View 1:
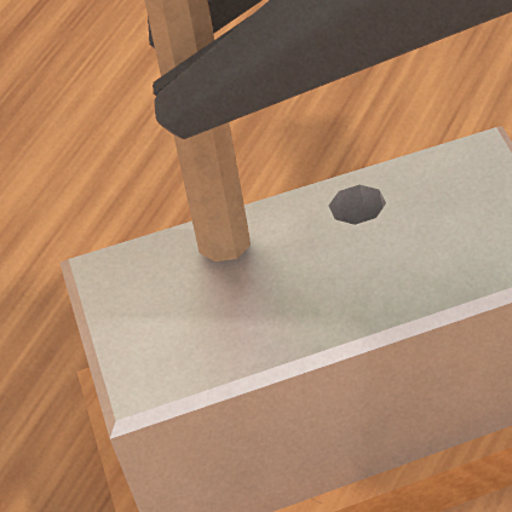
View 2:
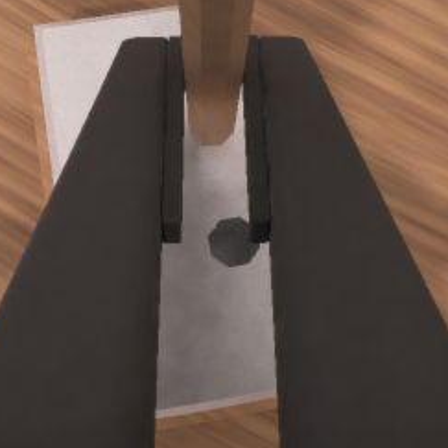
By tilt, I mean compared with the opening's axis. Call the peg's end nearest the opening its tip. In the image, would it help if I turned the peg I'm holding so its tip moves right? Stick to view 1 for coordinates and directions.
Yes

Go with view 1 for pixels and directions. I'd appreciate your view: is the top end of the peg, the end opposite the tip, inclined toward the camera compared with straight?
Yes

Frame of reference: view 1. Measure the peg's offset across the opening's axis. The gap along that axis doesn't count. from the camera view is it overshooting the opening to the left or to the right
to the left

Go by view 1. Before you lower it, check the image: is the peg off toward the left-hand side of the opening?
Yes

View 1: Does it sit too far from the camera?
No.

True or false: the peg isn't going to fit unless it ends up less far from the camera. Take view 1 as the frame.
False
